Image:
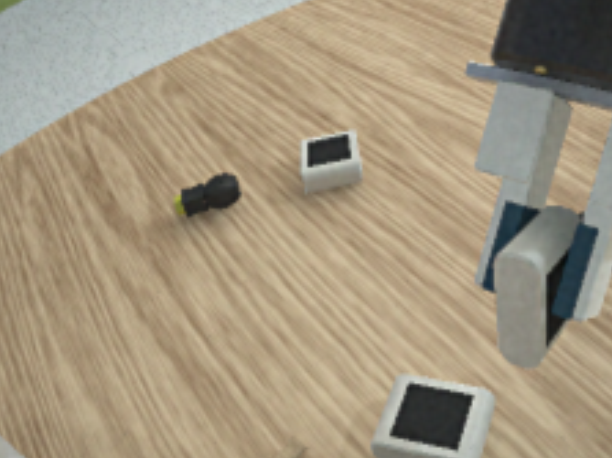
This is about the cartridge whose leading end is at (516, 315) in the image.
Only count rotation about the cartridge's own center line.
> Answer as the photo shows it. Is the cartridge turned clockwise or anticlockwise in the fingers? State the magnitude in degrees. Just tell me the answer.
anticlockwise, 6°

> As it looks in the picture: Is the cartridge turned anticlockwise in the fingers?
yes

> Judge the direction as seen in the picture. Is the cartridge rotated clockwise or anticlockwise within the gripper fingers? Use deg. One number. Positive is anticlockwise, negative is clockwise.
6

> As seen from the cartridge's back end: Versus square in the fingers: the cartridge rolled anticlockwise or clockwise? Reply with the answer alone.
clockwise
